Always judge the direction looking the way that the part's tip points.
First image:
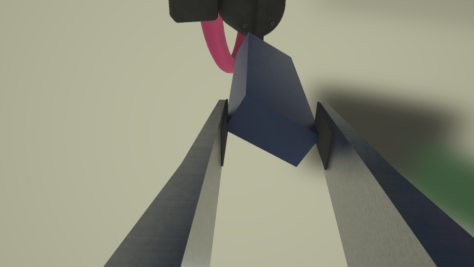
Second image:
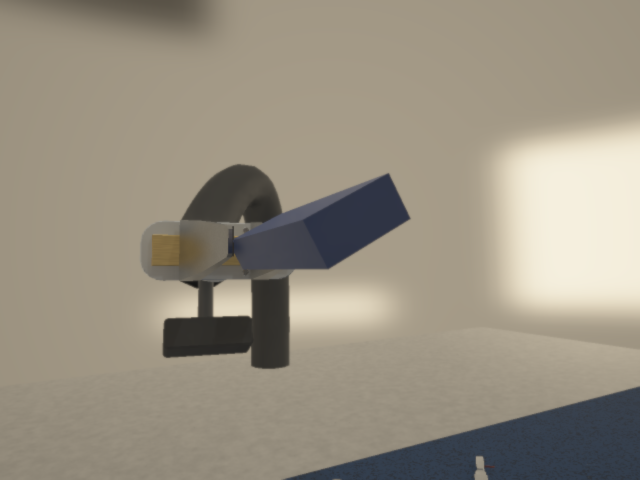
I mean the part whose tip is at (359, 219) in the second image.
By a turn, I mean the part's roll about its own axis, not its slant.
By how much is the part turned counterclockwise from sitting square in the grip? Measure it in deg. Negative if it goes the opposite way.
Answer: -29
